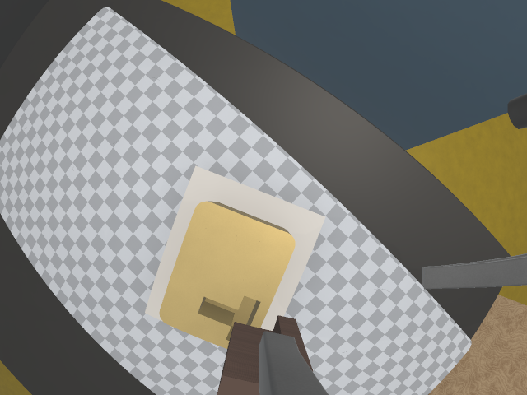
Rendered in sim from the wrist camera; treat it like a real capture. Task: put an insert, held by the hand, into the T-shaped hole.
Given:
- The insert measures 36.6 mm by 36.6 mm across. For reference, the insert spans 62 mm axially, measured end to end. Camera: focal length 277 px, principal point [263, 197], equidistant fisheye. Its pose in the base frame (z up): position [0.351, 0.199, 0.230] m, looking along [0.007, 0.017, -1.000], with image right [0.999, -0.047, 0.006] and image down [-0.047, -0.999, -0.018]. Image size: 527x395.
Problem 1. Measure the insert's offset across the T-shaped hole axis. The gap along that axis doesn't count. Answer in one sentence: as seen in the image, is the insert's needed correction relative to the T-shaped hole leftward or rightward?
Its needed correction is leftward.
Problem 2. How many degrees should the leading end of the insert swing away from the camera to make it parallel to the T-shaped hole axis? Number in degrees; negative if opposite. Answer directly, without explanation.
-2
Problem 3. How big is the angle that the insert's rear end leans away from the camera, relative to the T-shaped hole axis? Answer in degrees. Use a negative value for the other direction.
-2
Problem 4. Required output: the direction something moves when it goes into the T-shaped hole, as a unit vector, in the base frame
[0.00, 0.00, -1.00]
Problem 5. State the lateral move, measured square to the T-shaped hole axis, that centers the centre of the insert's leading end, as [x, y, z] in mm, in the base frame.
[-23.0, 9.9, 0.0]
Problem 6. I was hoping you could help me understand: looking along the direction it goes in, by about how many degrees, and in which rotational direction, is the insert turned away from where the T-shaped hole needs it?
6° counterclockwise
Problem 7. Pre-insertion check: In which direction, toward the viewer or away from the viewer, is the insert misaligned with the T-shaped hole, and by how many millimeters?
Away from the viewer, 5 mm
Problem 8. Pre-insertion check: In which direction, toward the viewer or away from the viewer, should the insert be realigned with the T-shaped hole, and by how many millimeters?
Toward the viewer, 5 mm
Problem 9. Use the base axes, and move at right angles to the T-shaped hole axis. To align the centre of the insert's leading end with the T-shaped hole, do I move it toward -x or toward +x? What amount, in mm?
-x, 23 mm
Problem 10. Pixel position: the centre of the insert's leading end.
[259, 337]
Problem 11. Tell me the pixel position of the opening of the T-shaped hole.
[225, 315]
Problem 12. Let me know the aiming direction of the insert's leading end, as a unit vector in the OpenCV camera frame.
[-0.01, 0.04, 1.00]
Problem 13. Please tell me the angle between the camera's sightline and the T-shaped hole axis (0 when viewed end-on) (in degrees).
24°
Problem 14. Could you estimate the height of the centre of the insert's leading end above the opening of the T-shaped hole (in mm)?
16 mm
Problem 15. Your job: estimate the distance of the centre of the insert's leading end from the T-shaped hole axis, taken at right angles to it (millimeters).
25 mm
